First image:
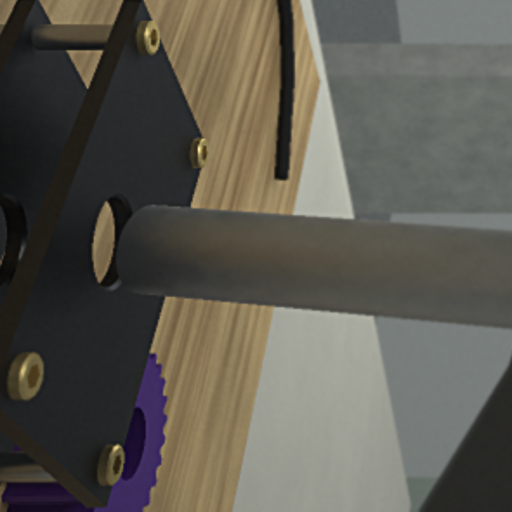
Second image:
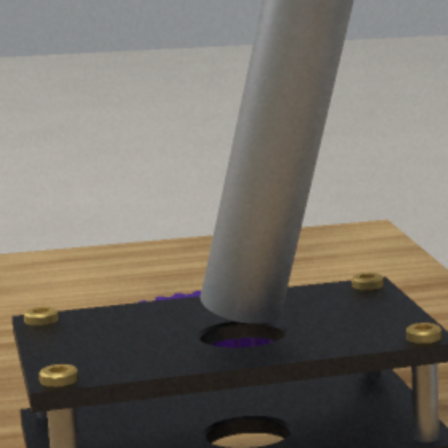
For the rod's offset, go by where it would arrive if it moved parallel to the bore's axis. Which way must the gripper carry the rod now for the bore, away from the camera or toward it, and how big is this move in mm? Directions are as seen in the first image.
Toward the camera, 2 mm.
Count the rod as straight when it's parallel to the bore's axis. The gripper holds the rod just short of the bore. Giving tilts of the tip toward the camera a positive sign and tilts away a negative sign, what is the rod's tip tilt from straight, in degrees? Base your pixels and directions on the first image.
-17°
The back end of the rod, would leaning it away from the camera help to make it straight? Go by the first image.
Yes
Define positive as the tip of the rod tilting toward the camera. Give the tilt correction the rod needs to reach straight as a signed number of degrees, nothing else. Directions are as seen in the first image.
17
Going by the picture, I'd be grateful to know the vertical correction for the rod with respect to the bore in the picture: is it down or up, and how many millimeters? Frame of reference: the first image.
Up, 1 mm
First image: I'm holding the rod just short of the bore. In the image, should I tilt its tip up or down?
Down
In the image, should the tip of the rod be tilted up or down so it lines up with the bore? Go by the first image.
down
